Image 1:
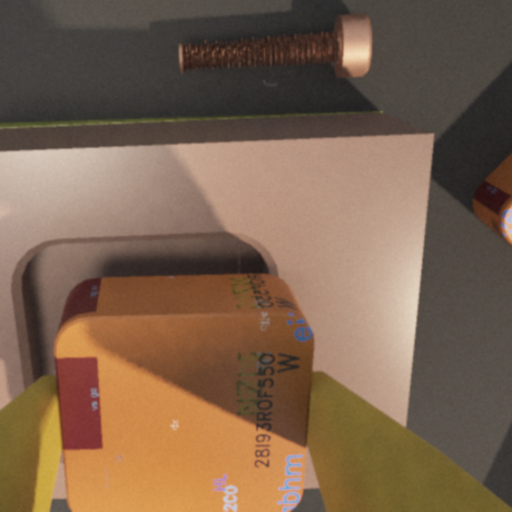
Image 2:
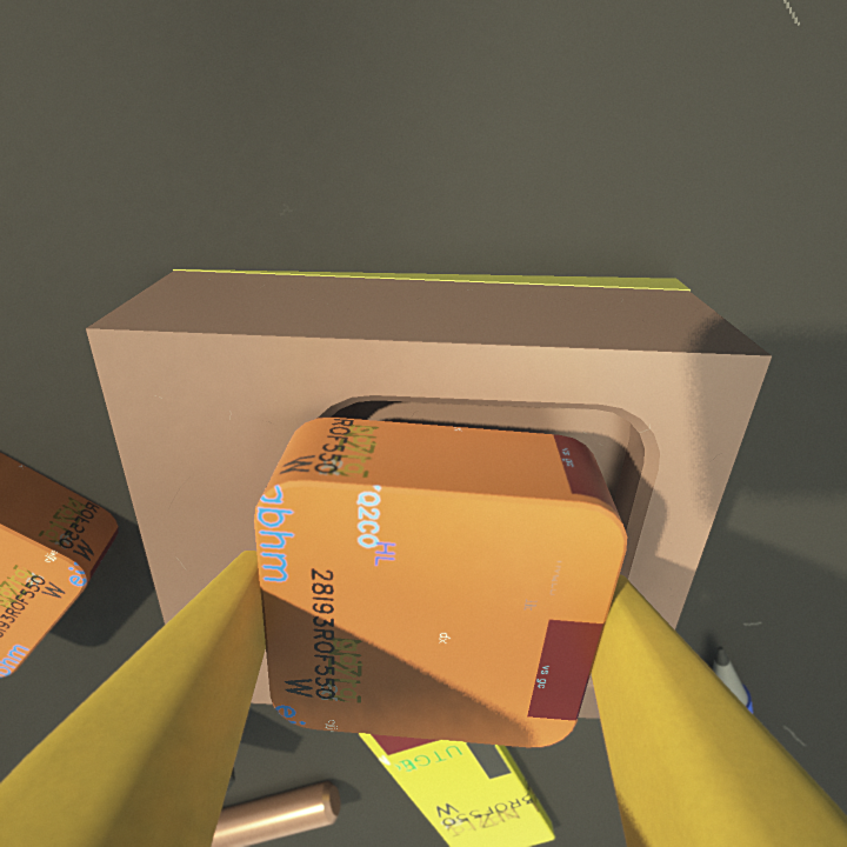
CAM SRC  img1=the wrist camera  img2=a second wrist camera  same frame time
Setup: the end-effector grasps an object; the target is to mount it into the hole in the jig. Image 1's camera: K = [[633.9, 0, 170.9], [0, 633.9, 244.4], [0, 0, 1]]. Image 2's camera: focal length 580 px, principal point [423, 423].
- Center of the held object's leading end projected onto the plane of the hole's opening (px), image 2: [434, 532]
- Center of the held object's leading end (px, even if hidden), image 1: [180, 374]
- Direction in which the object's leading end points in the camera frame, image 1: [-0.03, -0.36, 0.93]
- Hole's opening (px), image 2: [472, 544]
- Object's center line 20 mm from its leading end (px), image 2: [430, 633]

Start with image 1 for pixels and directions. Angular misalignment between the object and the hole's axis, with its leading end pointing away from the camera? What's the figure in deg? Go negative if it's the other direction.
-1.8

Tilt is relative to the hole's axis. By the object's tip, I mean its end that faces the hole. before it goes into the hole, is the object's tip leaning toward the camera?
yes
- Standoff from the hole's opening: 5 mm

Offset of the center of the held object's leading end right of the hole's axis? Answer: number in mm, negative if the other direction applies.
8

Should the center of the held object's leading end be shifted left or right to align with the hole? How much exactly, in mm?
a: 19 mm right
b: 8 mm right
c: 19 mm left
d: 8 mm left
d
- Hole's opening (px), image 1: [149, 357]
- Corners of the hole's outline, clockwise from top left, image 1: [14, 248], [271, 237], [268, 453], [41, 462]
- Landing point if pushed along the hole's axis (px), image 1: [180, 364]

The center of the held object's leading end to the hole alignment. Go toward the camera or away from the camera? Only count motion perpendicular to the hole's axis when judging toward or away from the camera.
Toward

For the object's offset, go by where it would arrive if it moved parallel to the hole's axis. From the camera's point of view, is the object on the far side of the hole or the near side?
The far side
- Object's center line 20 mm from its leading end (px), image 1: [185, 426]
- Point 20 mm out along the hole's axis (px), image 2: [478, 626]

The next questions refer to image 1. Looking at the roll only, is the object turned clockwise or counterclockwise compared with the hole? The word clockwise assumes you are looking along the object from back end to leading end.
Clockwise

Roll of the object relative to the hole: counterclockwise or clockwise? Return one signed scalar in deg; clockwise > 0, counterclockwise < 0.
1.7

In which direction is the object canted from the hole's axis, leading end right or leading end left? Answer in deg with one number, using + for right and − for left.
-1.3
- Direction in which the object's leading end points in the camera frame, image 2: [0.05, -0.46, 0.89]
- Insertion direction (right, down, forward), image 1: [-0.01, -0.33, 0.94]
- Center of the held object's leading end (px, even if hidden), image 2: [434, 549]

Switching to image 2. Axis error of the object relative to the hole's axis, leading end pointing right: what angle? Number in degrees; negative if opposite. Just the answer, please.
1.1

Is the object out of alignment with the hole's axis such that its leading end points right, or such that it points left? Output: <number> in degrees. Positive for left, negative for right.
-1.1
